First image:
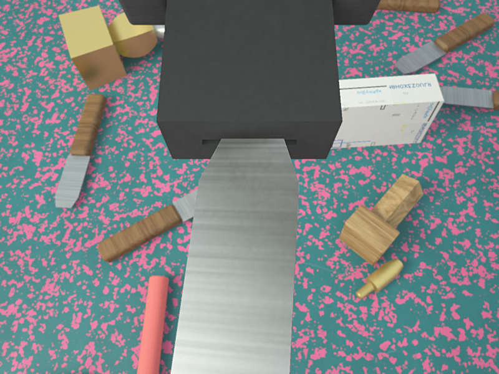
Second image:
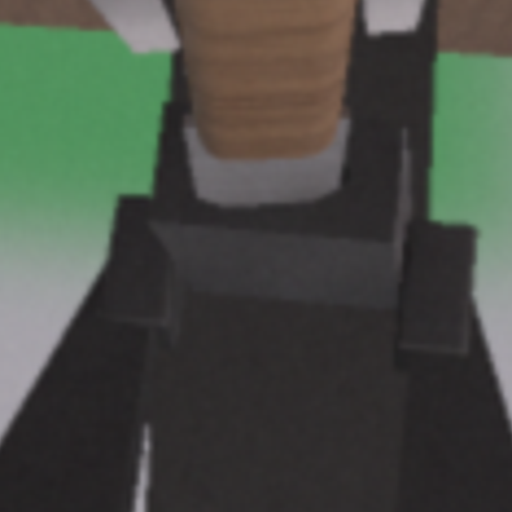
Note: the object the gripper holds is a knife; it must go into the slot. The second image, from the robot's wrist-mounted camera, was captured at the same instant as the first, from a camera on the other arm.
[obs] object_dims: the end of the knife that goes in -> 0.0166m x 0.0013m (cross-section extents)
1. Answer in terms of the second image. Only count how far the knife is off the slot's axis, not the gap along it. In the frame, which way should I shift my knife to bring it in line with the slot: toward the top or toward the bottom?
top

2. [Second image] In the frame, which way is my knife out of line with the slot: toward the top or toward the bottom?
bottom

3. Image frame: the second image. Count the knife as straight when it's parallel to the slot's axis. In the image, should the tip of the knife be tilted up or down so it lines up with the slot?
down

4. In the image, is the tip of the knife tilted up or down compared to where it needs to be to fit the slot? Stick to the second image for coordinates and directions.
up

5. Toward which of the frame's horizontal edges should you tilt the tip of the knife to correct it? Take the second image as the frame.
Toward the bottom edge

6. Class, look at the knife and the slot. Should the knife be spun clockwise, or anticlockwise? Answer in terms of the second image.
clockwise

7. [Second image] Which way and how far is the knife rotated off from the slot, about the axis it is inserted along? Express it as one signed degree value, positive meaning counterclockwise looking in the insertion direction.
+10°

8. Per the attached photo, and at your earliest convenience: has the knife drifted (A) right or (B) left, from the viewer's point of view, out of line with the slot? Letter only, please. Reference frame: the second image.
B

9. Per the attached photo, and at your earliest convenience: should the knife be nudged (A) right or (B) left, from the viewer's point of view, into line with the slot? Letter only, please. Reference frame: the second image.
A

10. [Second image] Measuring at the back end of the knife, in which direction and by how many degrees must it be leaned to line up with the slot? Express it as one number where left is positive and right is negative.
+5°

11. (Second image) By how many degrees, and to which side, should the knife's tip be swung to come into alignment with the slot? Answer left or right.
5 degrees, right

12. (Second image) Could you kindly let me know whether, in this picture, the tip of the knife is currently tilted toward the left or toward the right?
The tip is tilted toward the left.
